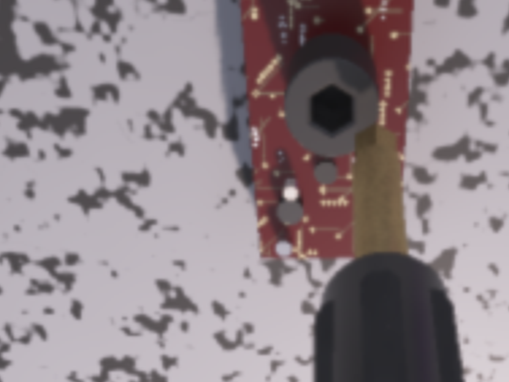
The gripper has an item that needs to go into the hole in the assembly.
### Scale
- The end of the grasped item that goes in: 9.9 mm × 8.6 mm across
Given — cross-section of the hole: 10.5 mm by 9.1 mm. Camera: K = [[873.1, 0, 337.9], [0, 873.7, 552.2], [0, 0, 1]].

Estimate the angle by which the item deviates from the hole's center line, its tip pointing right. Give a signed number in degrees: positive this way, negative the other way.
-0.1

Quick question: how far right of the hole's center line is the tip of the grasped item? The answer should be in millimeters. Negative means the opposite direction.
9

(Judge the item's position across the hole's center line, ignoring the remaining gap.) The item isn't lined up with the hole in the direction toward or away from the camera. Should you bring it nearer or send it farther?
Nearer

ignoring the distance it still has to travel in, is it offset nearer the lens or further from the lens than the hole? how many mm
further from the lens, 5 mm

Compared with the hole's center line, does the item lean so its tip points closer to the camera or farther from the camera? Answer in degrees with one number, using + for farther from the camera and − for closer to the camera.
0.0
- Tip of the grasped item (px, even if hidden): (374, 144)
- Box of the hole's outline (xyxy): [310, 86, 353, 133]
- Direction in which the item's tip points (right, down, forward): [0.00, -0.77, 0.63]
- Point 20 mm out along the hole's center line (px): (331, 155)
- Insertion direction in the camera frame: [0.00, -0.77, 0.63]
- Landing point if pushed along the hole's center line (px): (374, 130)
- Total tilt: 0.1 degrees
